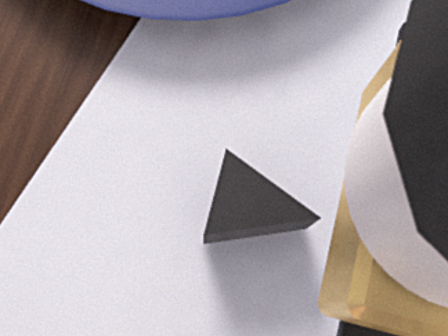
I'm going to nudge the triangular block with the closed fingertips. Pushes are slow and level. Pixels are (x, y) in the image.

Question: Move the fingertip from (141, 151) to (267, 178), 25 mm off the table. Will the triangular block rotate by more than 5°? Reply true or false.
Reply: true
